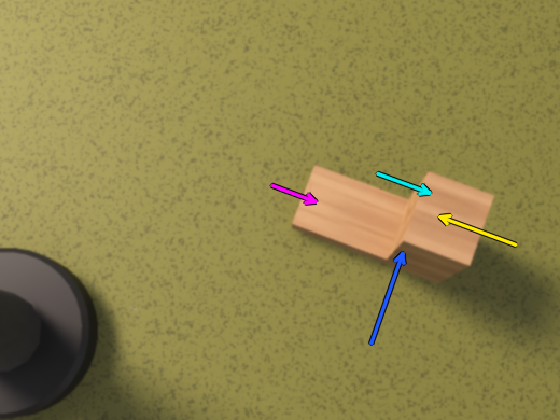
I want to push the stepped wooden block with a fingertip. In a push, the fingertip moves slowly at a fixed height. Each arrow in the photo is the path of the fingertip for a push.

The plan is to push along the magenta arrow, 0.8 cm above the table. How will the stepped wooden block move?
It slides along with almost no turn.
